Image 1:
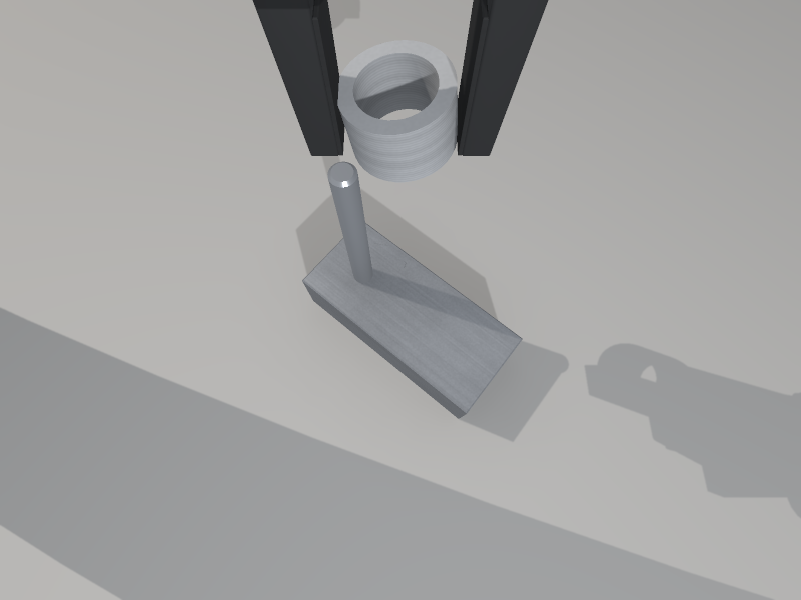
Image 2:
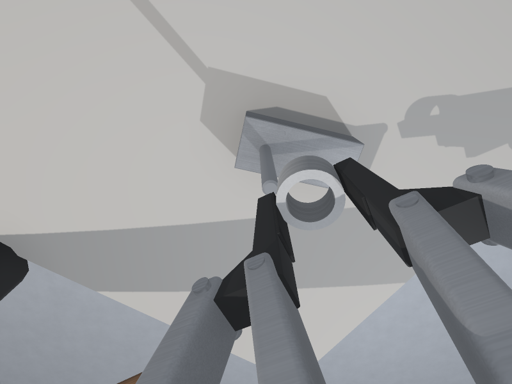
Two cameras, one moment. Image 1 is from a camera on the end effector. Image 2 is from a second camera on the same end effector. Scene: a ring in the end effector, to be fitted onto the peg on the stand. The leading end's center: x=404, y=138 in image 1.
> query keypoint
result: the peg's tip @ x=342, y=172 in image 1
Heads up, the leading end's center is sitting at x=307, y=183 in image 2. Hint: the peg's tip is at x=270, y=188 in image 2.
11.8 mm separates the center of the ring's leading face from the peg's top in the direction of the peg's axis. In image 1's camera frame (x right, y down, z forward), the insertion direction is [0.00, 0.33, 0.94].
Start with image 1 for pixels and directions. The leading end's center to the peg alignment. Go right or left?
left
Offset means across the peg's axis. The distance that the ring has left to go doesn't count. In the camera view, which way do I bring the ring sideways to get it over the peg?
To the left
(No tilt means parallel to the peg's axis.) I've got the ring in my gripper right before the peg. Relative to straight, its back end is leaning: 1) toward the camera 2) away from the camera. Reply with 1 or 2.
2
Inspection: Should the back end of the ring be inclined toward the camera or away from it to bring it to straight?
The back end should be inclined 2° toward the camera.
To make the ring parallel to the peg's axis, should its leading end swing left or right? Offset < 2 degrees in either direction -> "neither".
left
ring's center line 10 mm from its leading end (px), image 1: x=398, y=104
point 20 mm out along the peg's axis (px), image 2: x=273, y=209
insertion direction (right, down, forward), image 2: [-0.01, -0.39, 0.92]
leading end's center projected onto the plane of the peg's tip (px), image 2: x=302, y=173
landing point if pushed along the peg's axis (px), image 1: x=404, y=170
